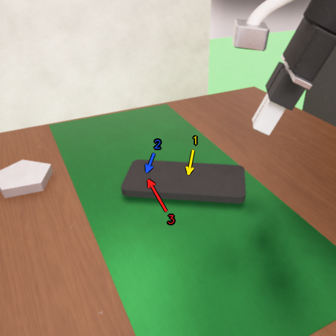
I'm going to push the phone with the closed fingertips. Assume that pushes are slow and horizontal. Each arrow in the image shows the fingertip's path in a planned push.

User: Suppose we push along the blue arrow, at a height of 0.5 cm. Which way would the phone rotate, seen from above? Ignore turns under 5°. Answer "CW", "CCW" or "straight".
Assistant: CCW
